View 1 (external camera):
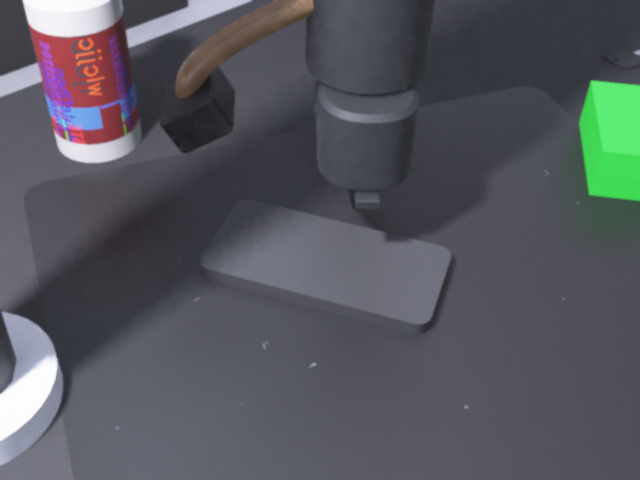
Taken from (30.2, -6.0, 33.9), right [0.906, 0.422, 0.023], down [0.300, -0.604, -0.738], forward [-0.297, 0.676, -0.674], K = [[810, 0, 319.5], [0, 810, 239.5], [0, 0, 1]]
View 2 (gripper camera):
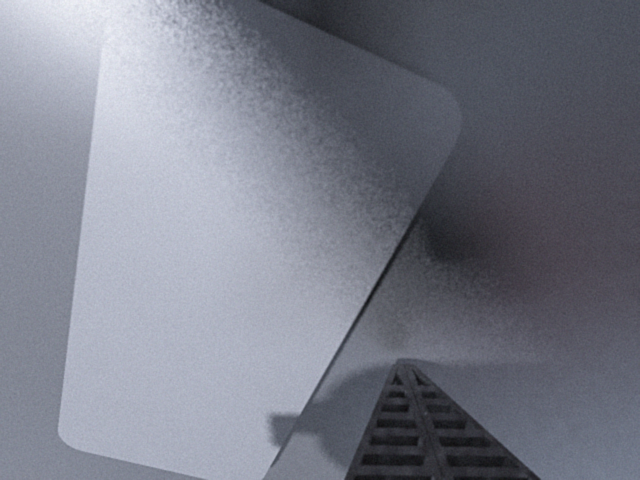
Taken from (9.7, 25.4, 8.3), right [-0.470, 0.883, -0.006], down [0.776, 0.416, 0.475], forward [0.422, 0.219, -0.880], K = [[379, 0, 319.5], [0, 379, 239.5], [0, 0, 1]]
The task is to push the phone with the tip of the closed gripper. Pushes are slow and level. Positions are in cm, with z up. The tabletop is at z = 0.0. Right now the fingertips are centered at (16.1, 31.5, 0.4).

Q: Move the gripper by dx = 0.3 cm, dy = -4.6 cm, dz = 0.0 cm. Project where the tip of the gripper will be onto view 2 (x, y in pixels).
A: (253, 319)

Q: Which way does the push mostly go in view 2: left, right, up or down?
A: left

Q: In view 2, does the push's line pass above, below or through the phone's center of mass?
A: Through it

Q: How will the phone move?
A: It slides along with almost no turn.
